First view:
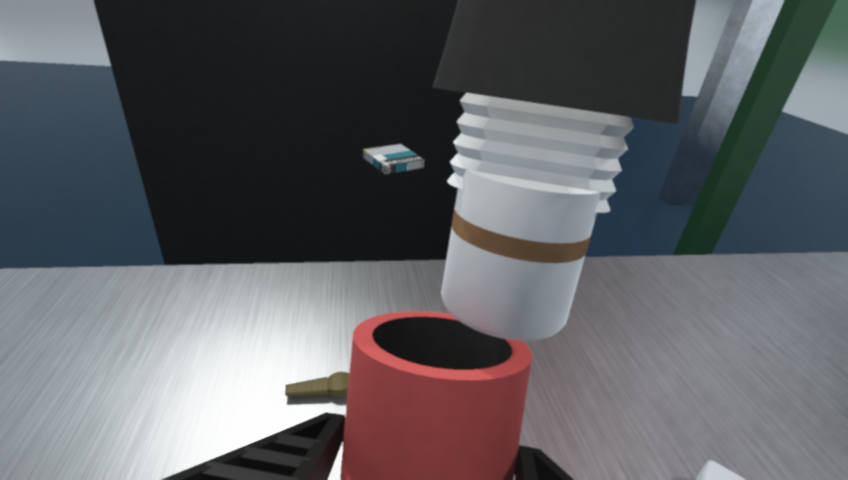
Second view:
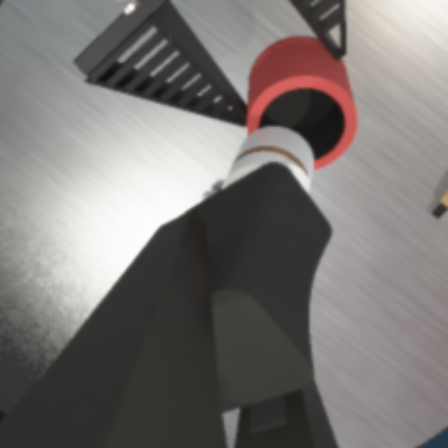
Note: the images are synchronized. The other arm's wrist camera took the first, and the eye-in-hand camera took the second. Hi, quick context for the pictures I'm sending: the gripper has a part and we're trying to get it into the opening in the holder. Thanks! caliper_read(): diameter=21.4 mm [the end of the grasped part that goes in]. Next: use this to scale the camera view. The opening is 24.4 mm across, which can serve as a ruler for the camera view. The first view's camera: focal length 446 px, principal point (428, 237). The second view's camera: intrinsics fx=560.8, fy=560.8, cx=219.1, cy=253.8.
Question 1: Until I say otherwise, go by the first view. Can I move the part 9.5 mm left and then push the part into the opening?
No. Swing the part's tail end 3.1 degrees left and 12.1 degrees farther from the camera, pivoting on its tip. Then make that move, and slide it straight in.
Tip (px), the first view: (502, 306)
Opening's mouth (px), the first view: (442, 339)
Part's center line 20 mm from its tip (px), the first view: (526, 193)
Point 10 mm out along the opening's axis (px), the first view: (448, 283)
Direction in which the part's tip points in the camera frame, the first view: [-0.13, 0.93, 0.34]
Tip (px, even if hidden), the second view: (275, 160)
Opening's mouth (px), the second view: (301, 127)
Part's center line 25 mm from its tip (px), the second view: (260, 207)
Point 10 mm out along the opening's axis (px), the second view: (303, 147)
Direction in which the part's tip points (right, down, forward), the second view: [0.23, -0.59, 0.78]
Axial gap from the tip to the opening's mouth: 7.2 mm
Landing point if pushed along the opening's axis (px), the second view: (275, 146)
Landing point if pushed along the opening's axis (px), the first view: (496, 346)
